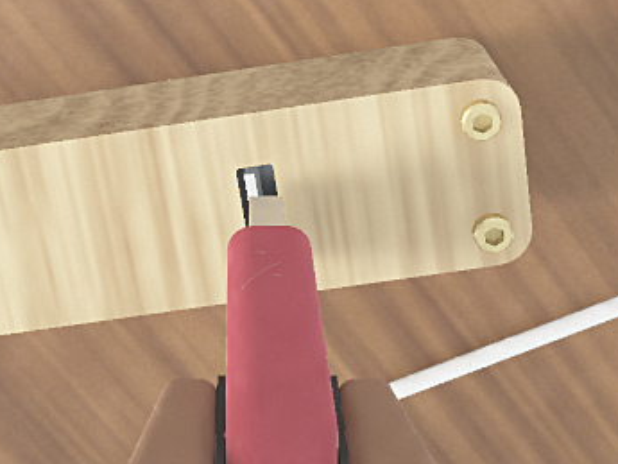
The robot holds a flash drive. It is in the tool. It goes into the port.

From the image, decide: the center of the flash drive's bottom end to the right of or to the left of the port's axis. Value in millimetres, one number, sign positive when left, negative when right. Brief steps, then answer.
Tip at (265, 236), port at (261, 207)
Gap along the axis ≈ 3.9 mm
Pushed straight in, it lands at (264, 221)
Its miss has a component of 3.3 px right
Scale that way ≈ 7.32 px/mm
Offset = 3.3 / 7.32 = 0.5 mm
Answer: -0.5
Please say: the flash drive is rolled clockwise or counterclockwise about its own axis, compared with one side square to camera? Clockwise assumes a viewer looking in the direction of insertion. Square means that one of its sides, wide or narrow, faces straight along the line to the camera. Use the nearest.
clockwise
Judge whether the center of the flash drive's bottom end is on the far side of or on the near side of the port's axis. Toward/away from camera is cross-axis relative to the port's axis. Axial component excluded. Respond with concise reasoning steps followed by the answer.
Tip at (265, 236), port at (261, 207)
Gap along the axis ≈ 3.9 mm
Pushed straight in, it lands at (264, 221)
Its miss has a component of 13.6 px to the far side
Scale that way ≈ 6.59 px/mm
Offset = 13.6 / 6.59 = 2.1 mm
Answer: far side
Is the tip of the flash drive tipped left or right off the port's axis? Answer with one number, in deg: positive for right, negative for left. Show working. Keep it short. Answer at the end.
Tip at (265, 236)
30 mm back along its center line: (275, 384)
If it were straight, that would be at (272, 388)
The difference has a component of 2.9 px right
At about 9.61 px/mm, that's 2.9 / 9.61 = 0.3 mm
Its back end leans asin(0.3 / 30) = 1° that way, so its tip points left
Answer: -1
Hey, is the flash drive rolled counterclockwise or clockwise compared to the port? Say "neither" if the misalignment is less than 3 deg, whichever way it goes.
clockwise
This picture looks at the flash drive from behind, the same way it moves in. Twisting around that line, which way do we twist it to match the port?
Counterclockwise.
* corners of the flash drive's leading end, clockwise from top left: (248, 195), (282, 195), (282, 276), (248, 276)
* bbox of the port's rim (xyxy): [235, 163, 286, 251]
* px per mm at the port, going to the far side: 6.6
